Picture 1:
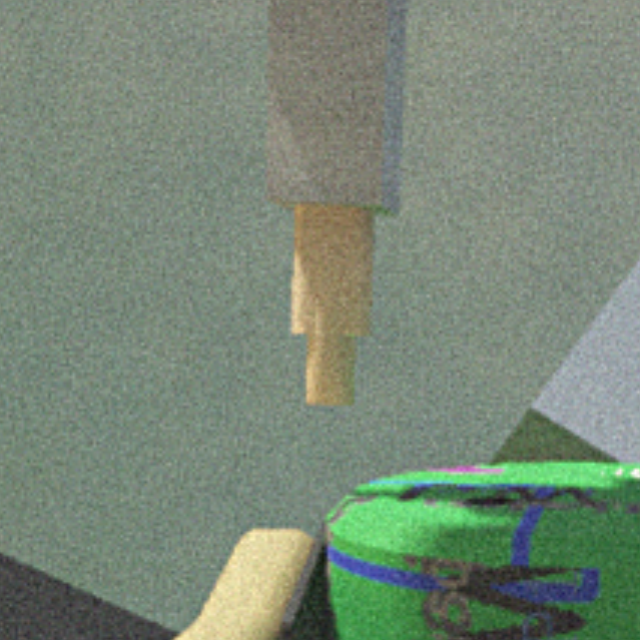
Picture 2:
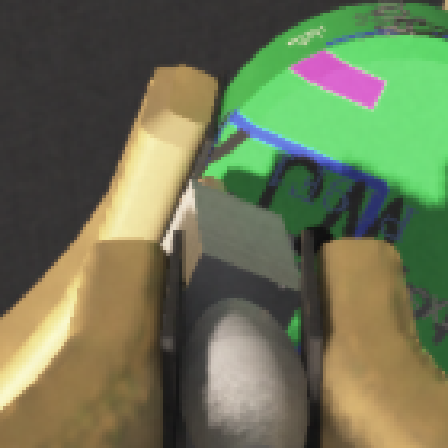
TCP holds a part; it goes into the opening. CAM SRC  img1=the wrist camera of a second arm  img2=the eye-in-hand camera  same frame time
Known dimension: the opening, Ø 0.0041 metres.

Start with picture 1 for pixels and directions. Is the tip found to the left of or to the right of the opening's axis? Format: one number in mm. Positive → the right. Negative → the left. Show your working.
Tip at (330, 404), opening at (492, 500)
Gap along the axis ≈ 6.9 mm
Pushed straight in, it lands at (332, 492)
Its miss has a component of 159.4 px to the left
Scale that way ≈ 12.94 px/mm
Offset = 159.4 / 12.94 = 12.3 mm
So: -12.3

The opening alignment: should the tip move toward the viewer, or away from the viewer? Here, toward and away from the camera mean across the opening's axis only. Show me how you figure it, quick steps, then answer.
Picture 1: tip at (330, 404), opening at (492, 500)
Picture 2: tip at (208, 194), opening at (315, 245)
Let g be the gap along the axis, d the offset away from picture 1's camera, and s the offset to the right in picture 1
s ≈ -12.3 mm
In picture 1 it looks 7.4 mm out along the axis: 0.99 g + 0.15 d + 0.01 s = 7.4
In picture 2 it looks -6.0 mm out along the axis: 0.36 g - 0.87 d + 0.34 s = -6.0
Solving: g = 6.9 mm, d = 4.9 mm
So: Toward

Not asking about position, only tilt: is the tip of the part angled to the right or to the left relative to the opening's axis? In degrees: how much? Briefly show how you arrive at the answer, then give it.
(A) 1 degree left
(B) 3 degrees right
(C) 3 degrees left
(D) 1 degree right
Tip at (330, 404)
20 mm back along its center line: (336, 138)
If it were straight, that would be at (322, 135)
The difference has a component of 12.8 px to the right
At about 13.42 px/mm, that's 12.8 / 13.42 = 1.0 mm
Its rear end leans asin(1.0 / 20) = 3° that way, so its tip points to the left
So: C

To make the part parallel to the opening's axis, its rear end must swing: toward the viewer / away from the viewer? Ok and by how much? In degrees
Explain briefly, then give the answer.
If it were straight, the part would be seen about 84° from end-on
It's seen about 89° from end-on
Its rear end leans 89 - 84 = 5° away from the viewer, so its tip points toward the viewer
So: 5 degrees toward
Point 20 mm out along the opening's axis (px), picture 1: (491, 232)
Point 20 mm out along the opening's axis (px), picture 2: (324, 324)
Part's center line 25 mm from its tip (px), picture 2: (223, 276)
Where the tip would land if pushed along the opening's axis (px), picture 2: (210, 171)
